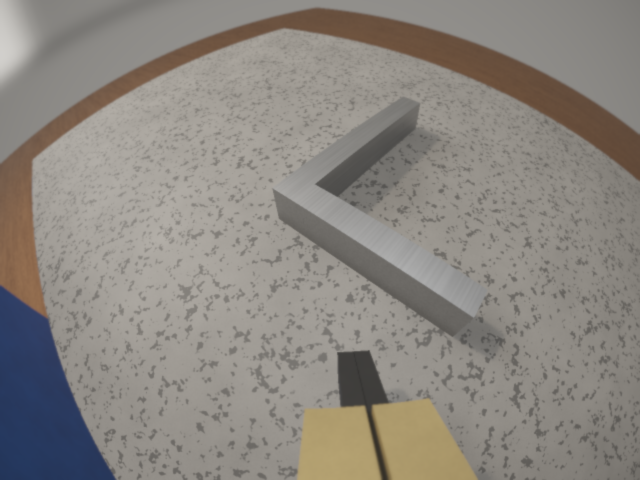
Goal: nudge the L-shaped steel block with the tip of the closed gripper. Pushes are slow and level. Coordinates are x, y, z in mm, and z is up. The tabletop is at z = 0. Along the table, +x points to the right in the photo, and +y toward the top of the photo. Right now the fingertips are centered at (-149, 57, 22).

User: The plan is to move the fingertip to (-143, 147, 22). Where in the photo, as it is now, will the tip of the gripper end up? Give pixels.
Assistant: (353, 209)

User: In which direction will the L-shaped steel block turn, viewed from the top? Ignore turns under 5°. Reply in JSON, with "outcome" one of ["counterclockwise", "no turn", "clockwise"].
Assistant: {"outcome": "no turn"}
